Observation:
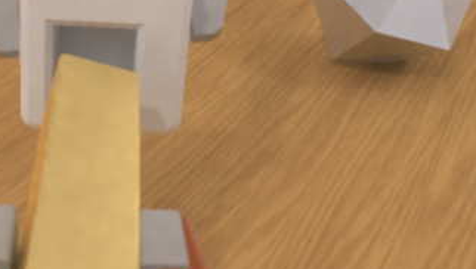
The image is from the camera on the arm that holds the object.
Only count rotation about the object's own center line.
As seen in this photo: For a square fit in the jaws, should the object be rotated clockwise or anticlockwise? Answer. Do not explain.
Anticlockwise

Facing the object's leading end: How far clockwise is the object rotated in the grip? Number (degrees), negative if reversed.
-13

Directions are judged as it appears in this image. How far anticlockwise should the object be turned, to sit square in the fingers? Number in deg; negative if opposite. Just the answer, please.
13
